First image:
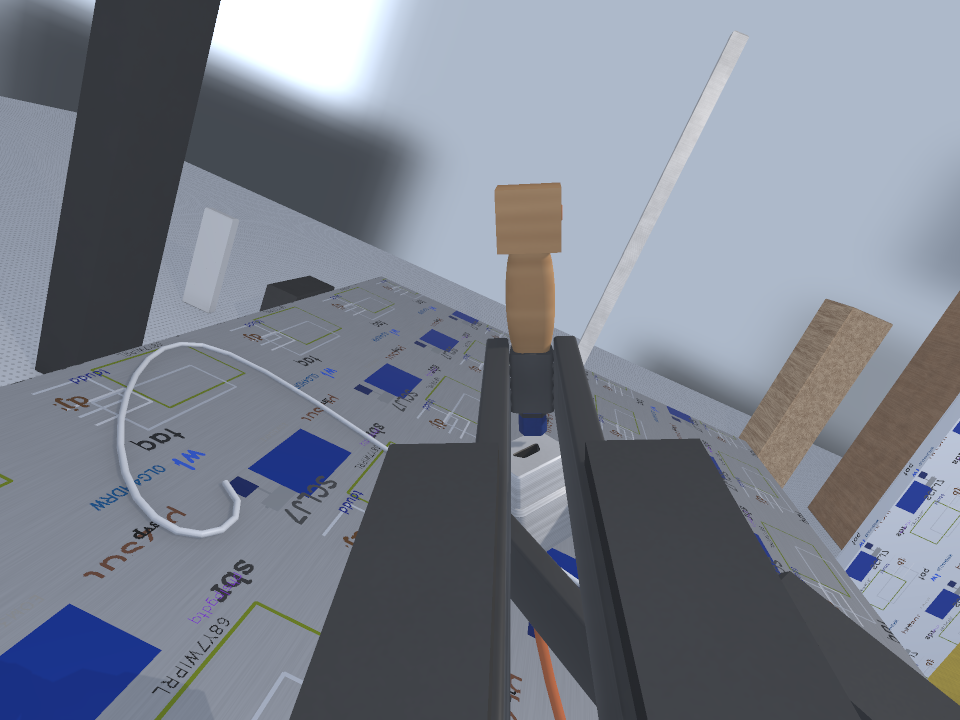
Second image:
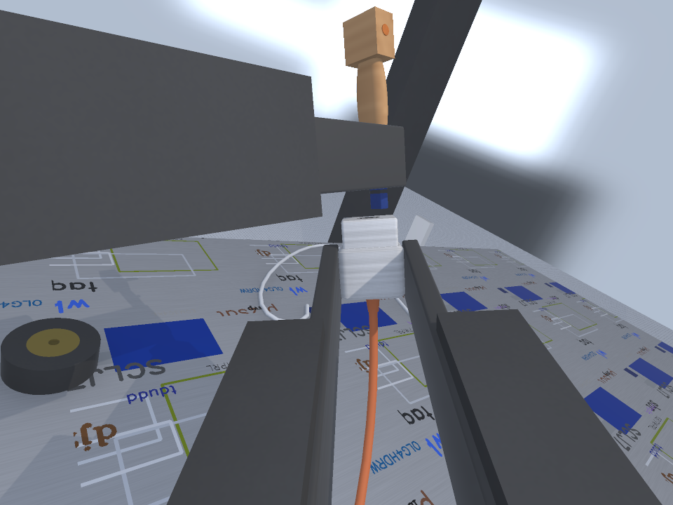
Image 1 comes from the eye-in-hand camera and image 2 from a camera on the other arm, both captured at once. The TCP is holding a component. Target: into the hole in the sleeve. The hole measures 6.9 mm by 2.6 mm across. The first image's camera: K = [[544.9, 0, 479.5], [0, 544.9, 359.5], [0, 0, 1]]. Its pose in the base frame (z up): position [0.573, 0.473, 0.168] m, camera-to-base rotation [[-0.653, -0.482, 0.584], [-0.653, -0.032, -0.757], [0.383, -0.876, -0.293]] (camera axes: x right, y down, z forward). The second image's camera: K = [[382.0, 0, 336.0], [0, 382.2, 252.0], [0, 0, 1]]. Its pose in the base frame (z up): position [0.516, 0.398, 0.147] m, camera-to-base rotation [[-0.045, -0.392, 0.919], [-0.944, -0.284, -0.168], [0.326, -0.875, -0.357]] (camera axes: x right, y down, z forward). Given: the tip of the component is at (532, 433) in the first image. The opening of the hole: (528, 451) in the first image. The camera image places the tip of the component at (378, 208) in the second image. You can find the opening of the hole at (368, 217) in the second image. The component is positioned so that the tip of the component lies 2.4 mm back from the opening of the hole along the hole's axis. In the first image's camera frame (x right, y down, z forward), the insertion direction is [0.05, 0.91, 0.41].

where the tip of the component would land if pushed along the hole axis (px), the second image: (378, 216)
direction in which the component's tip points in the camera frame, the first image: [0.06, 0.91, 0.41]
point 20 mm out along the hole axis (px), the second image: (364, 150)
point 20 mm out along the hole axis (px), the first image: (527, 371)
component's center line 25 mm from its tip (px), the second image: (373, 125)
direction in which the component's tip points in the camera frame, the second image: [0.08, 0.98, 0.17]
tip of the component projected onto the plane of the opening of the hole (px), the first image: (532, 442)
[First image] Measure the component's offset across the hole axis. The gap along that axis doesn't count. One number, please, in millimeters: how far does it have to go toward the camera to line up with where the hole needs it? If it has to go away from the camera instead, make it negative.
+4 mm
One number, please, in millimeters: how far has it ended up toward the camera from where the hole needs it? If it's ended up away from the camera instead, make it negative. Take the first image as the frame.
-4 mm
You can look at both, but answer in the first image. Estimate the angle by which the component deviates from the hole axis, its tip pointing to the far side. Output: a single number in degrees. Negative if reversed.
0
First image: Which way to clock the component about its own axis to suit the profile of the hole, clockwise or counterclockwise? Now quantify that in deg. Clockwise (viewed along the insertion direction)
42° counterclockwise
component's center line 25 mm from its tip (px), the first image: (530, 332)
